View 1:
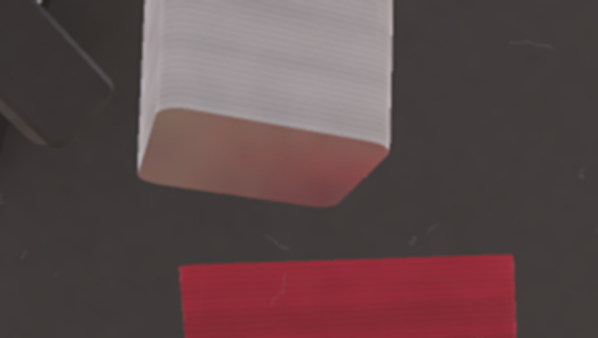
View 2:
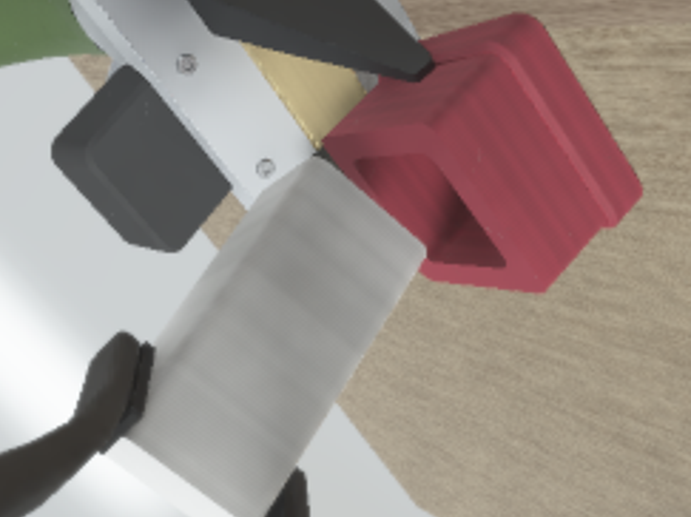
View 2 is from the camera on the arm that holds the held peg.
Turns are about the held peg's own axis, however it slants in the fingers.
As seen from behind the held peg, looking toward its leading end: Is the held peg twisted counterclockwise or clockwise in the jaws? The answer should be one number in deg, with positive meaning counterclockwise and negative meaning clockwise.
+4.6
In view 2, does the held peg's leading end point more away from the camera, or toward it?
Away
